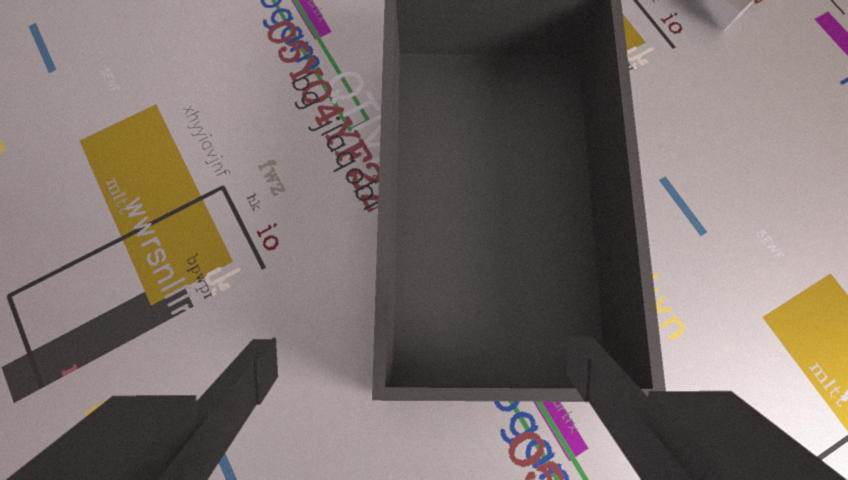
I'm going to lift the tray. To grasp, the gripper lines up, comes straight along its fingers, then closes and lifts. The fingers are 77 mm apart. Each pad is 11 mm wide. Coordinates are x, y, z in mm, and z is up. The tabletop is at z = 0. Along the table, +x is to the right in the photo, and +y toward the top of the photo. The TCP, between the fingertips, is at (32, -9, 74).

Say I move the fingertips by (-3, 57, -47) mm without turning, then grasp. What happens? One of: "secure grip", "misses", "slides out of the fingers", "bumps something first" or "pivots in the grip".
secure grip

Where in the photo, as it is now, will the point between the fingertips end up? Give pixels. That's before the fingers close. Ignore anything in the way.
(416, 208)

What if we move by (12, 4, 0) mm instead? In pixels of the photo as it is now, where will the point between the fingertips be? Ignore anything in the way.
(467, 339)

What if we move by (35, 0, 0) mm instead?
(553, 356)

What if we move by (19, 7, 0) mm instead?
(492, 331)
